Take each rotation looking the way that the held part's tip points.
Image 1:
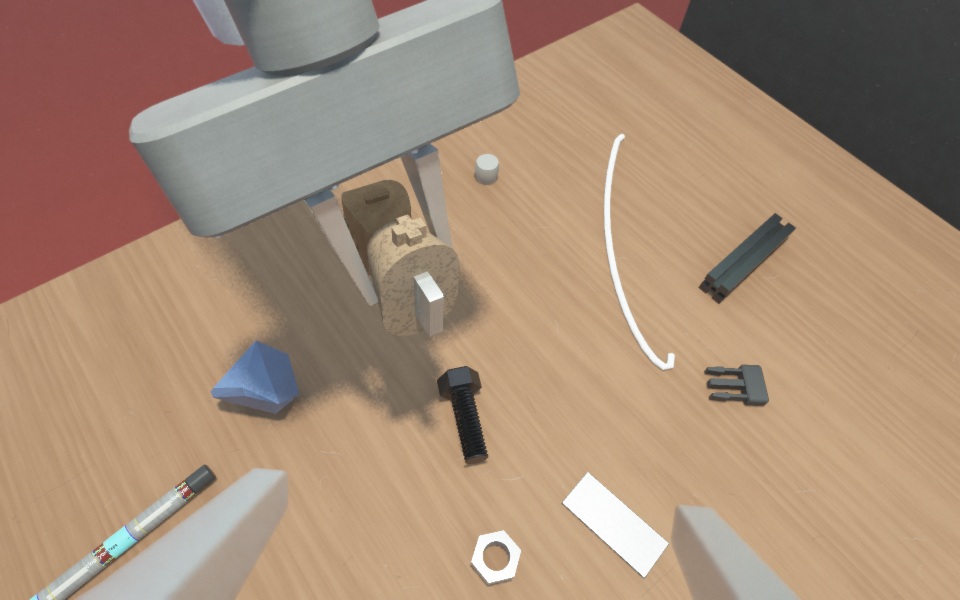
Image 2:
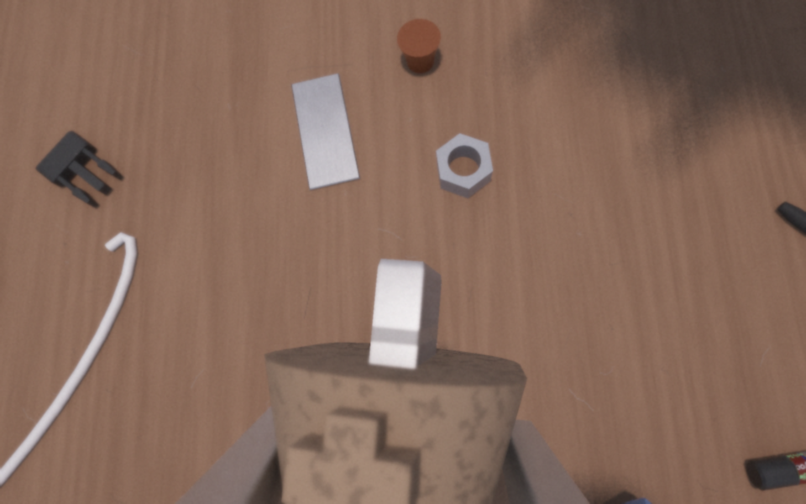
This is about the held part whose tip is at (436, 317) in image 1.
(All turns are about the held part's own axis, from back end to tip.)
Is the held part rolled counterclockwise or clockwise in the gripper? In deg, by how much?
Counterclockwise, 9°
